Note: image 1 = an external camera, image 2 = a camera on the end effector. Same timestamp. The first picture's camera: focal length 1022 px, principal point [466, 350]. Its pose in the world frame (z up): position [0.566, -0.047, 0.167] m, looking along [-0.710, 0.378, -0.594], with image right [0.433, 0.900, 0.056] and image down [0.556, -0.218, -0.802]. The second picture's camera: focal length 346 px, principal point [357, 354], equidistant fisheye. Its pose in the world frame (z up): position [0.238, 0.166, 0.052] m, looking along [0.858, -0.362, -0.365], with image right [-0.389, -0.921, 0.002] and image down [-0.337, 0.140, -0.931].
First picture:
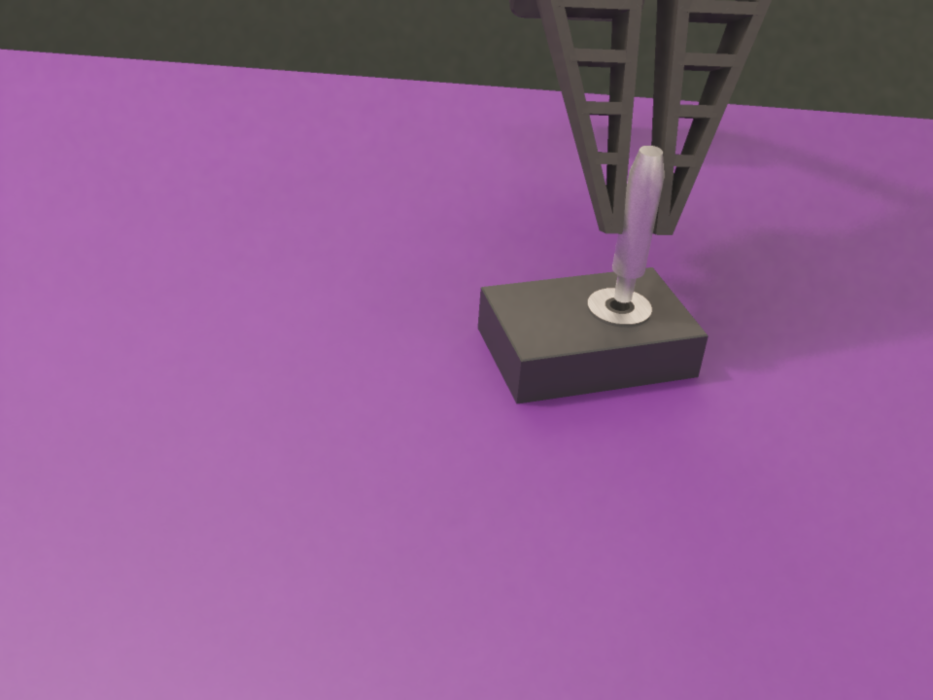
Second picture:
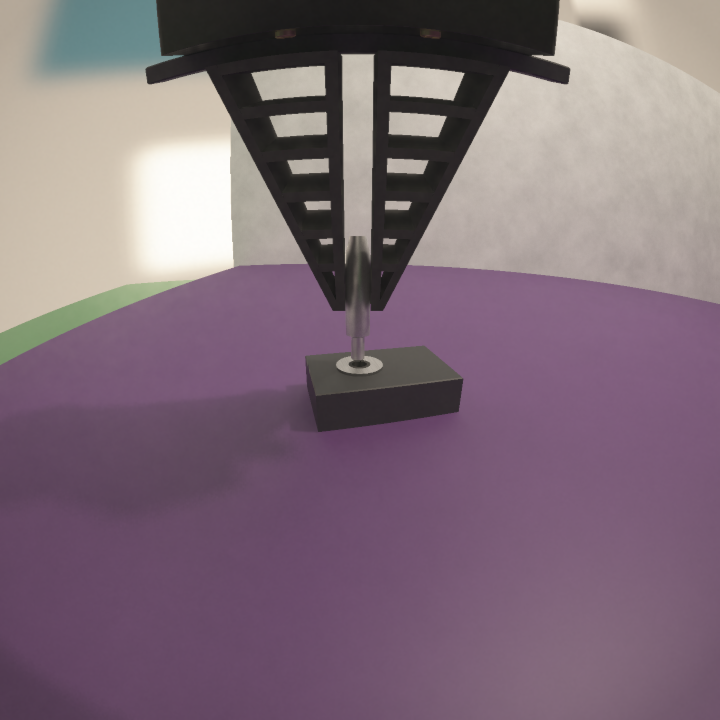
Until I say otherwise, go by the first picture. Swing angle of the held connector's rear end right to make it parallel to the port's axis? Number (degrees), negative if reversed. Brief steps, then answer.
Tip at [622, 299]
30 mm back along its center line: [639, 213]
If it were straight, that would be at [638, 211]
The difference has a component of 1.4 px right
At about 3.56 px/mm, that's 1.4 / 3.56 = 0.4 mm
Its rear end leans asin(0.4 / 30) = 1° that way, so its tip points left
Final answer: -1
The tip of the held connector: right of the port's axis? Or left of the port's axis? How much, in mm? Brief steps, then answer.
Tip at [622, 299], port at [619, 305]
Gap along the axis ≈ 2.1 mm
Pushed straight in, it lands at [621, 305]
Its miss has a component of 1.8 px right
Scale that way ≈ 3.34 px/mm
Offset = 1.8 / 3.34 = 0.5 mm
Final answer: 0.5 mm right
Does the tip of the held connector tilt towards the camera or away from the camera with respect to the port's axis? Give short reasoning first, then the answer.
Tip at [622, 299]
30 mm back along its center line: [639, 213]
If it were straight, that would be at [638, 211]
The difference has a component of 2.0 px towards the camera
At about 1.67 px/mm, that's 2.0 / 1.67 = 1.2 mm
Its rear end leans asin(1.2 / 30) = 2° that way, so its tip points away from the camera
Final answer: Away
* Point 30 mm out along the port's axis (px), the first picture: [634, 218]
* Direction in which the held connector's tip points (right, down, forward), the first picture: [-0.06, 0.78, 0.63]
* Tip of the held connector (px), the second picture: [357, 359]
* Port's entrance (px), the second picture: [359, 364]
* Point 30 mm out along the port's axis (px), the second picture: [359, 292]
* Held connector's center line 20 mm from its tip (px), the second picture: [357, 312]
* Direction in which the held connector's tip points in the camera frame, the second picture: [0.00, 0.95, 0.33]
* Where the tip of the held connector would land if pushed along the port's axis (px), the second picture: [357, 364]
